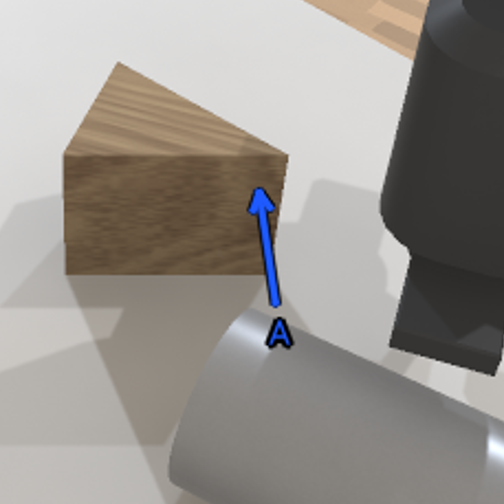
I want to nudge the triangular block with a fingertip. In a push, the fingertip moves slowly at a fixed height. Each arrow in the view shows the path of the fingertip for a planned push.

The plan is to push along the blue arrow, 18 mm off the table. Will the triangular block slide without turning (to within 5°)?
No
